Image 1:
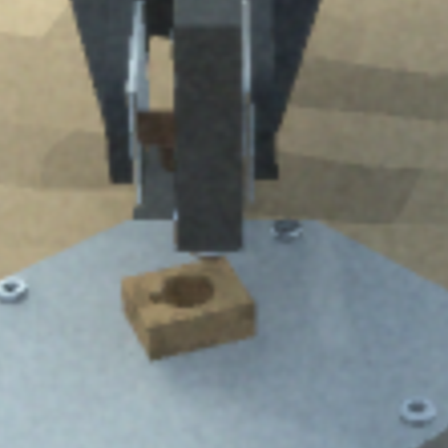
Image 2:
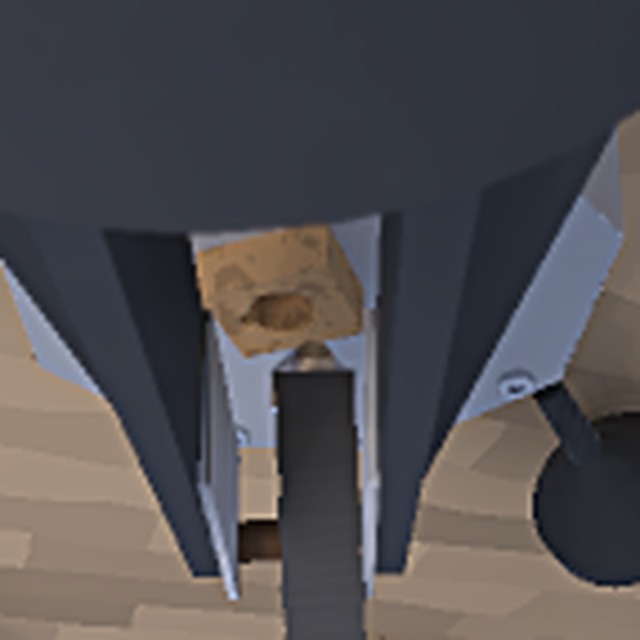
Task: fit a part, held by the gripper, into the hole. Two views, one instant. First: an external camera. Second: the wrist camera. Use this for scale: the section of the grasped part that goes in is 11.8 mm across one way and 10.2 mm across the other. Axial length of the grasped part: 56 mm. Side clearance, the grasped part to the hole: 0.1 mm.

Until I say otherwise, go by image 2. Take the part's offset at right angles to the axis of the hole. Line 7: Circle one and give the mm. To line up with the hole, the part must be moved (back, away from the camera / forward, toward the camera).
Back, away from the camera, 1.9 mm
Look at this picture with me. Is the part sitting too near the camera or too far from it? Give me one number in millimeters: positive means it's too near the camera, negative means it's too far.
+1.9 mm
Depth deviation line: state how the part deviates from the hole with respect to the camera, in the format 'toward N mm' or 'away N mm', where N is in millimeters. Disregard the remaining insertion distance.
toward 1.9 mm
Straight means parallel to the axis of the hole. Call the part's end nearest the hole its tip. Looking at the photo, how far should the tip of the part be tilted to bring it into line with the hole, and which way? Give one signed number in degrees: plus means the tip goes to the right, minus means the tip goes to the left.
2.4°
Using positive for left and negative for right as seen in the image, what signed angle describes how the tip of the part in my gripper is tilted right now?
2.4°
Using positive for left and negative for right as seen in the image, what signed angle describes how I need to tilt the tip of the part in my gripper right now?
-2.4°
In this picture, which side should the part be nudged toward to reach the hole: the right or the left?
It should be nudged toward the left.
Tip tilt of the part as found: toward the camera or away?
As found, the tip is tilted 6.4° toward the camera.
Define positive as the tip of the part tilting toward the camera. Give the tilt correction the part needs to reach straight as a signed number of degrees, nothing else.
-6.4
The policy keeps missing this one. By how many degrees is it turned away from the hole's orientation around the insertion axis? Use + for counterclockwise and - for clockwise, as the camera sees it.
-19.1°
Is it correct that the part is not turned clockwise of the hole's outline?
No
